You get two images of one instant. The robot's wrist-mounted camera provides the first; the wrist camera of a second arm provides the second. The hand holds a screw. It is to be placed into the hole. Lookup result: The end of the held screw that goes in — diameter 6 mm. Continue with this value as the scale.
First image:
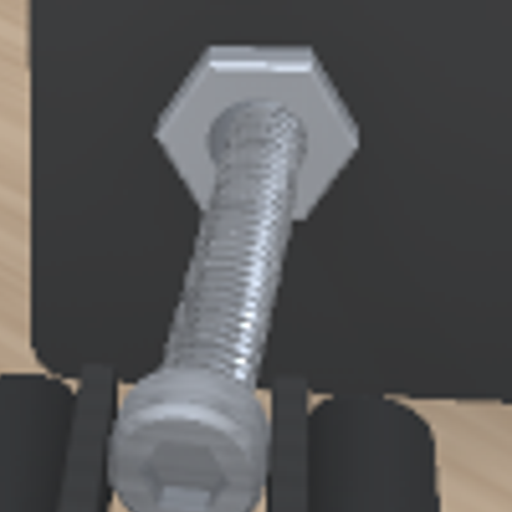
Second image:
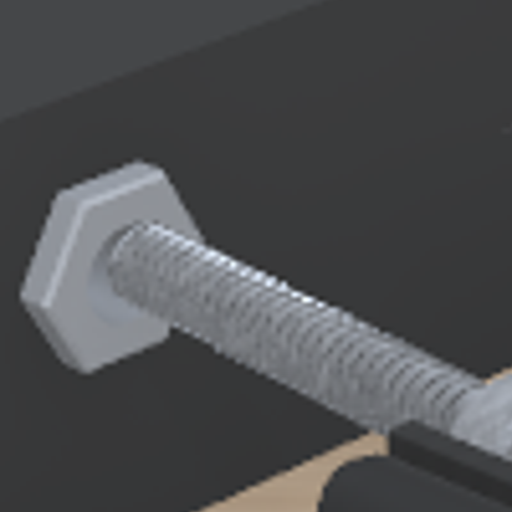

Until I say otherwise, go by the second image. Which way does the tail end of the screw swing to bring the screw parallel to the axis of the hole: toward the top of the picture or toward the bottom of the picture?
Up

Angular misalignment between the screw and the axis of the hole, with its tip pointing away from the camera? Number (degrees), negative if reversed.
4.8

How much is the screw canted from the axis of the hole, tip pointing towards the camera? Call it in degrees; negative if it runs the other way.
-4.8

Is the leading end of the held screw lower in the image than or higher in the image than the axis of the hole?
Higher

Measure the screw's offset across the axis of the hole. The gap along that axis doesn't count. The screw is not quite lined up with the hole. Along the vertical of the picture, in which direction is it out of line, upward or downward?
Upward
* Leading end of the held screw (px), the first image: (268,136)
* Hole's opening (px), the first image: (257,143)
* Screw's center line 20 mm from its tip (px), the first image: (232,279)
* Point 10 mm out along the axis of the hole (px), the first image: (253,212)
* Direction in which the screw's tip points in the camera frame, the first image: [0.17, -0.36, 0.92]
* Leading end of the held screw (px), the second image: (140,260)
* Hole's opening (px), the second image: (127,274)
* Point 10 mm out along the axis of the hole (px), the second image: (225,315)
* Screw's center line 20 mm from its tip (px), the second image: (322,353)
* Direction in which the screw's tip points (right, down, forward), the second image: [-0.46, -0.43, 0.78]
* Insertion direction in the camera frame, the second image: [-0.55, -0.39, 0.74]
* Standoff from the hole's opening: 0.4 mm
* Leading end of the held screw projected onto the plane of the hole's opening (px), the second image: (136,258)
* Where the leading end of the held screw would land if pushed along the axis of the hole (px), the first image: (268,133)
